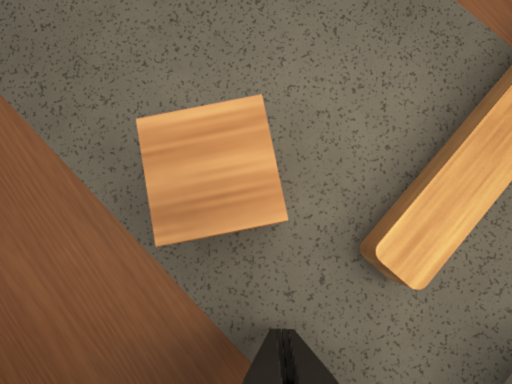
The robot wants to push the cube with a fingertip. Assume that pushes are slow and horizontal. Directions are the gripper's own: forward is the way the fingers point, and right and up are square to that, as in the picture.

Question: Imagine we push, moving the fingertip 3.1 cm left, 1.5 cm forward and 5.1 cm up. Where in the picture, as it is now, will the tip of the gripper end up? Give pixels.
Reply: (216, 214)

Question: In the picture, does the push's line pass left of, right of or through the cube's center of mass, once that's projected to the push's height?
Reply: Left of it

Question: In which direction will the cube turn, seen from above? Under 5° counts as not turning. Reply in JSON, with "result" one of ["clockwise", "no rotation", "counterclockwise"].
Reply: {"result": "clockwise"}

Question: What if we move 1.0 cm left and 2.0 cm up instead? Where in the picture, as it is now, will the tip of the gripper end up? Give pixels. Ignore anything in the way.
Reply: (259, 291)

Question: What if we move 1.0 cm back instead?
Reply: (283, 348)
